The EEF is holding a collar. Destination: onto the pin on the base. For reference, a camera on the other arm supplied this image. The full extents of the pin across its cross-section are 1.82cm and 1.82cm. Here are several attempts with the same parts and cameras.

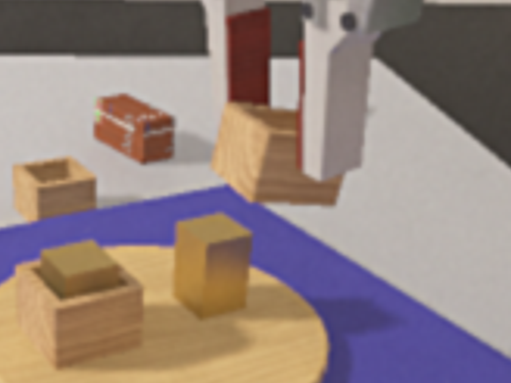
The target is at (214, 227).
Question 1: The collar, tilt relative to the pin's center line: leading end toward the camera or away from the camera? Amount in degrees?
5 degrees toward
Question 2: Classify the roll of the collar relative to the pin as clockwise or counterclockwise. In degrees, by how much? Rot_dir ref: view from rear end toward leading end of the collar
9 degrees clockwise
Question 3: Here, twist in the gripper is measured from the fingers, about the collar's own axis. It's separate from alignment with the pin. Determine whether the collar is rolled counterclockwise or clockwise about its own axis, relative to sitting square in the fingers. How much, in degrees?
9 degrees clockwise

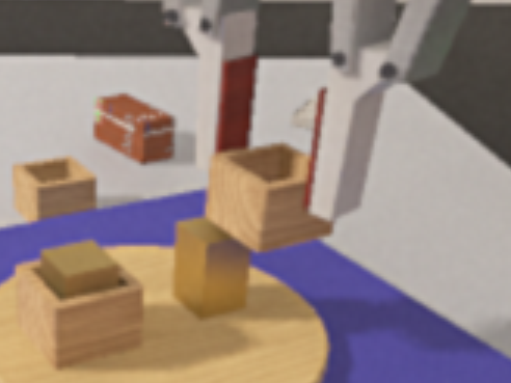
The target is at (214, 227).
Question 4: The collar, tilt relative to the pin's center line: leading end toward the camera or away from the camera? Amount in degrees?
0 degrees
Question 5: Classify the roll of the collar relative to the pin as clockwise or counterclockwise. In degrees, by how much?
1 degree counterclockwise
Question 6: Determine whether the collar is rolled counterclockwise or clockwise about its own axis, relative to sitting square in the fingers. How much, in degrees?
13 degrees clockwise

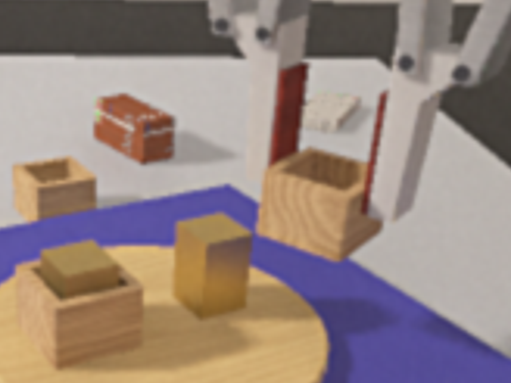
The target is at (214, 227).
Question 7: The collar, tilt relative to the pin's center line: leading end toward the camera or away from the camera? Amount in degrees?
0 degrees
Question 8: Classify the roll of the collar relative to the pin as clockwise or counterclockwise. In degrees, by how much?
22 degrees counterclockwise
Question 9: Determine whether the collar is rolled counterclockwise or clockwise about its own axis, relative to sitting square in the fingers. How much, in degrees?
0 degrees

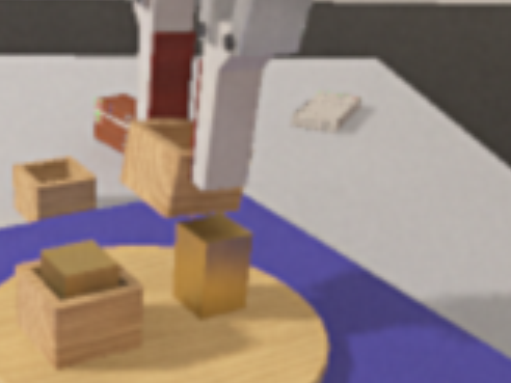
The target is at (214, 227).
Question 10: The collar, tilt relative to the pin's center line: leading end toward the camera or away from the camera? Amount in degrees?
2 degrees toward
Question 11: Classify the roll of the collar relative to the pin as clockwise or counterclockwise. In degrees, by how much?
3 degrees counterclockwise
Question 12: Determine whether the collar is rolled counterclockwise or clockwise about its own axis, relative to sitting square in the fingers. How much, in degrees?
10 degrees counterclockwise

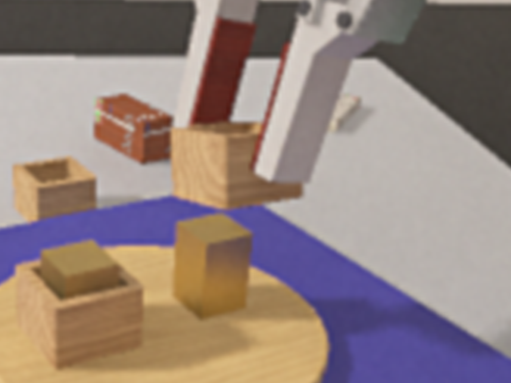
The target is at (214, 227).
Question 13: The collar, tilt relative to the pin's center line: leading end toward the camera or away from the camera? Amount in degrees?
12 degrees toward
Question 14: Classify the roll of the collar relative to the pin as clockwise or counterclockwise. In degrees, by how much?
1 degree counterclockwise
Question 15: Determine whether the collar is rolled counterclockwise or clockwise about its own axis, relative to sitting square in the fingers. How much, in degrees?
0 degrees

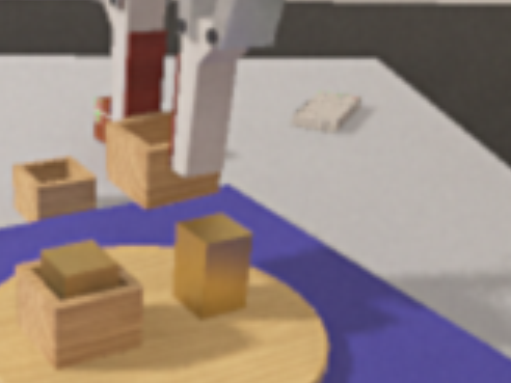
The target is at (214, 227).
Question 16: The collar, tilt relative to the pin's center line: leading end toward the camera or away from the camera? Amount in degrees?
2 degrees away
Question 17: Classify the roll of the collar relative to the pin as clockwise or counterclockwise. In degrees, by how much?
0 degrees
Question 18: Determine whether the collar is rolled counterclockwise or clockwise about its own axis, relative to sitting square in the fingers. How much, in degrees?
0 degrees

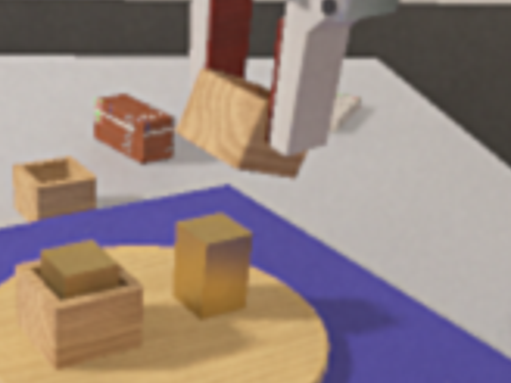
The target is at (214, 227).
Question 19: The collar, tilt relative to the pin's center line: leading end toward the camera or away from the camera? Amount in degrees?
9 degrees toward
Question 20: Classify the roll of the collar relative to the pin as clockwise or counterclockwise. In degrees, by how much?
9 degrees counterclockwise
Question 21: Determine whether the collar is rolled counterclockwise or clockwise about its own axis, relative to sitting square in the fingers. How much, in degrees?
8 degrees counterclockwise

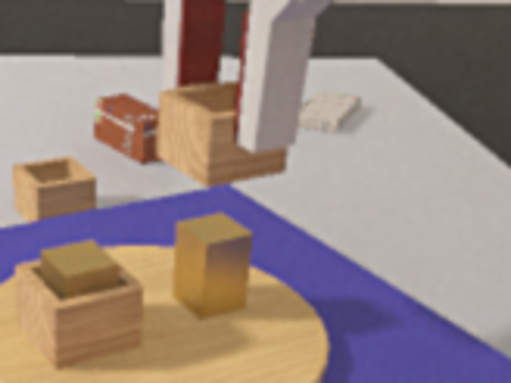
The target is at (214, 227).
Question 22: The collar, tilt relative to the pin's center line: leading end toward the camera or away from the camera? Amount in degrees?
0 degrees
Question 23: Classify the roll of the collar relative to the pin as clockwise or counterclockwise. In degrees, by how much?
0 degrees
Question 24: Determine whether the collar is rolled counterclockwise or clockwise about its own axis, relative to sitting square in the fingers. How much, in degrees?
0 degrees
